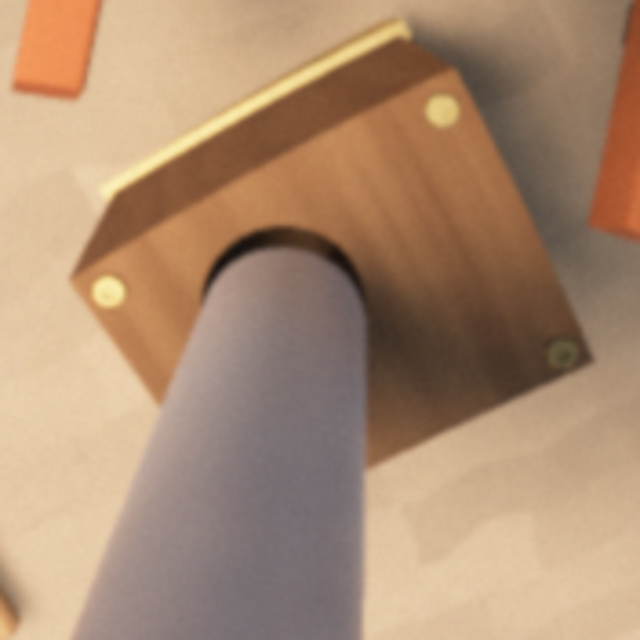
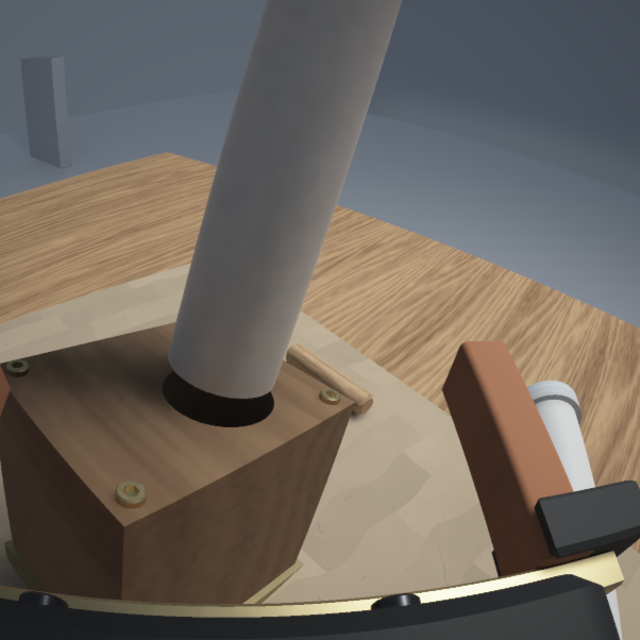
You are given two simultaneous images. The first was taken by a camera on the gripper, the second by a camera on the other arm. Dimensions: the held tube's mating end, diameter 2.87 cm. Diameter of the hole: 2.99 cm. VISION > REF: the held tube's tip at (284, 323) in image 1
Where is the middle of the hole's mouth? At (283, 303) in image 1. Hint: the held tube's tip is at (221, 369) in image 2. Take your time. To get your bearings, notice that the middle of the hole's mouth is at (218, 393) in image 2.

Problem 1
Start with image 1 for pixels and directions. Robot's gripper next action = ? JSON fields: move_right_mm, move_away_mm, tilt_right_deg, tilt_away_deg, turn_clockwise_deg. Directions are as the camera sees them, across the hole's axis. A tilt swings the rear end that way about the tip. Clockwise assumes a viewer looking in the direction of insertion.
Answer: {"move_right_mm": 0.2, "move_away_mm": -1.7, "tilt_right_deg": 5, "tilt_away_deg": 1, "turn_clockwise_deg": 0}
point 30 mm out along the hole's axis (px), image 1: (288, 365)
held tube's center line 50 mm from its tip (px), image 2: (277, 182)
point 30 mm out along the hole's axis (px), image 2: (238, 287)
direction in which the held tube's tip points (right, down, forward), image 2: [-0.28, 0.89, 0.35]
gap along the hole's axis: 6 mm
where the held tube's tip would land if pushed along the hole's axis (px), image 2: (217, 389)
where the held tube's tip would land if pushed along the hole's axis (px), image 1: (283, 312)
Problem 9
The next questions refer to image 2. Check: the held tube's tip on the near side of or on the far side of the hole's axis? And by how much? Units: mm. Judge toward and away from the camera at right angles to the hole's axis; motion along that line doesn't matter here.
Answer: far side, 2 mm
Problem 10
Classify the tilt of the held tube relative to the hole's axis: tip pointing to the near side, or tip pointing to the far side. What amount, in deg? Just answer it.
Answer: near side, 1°
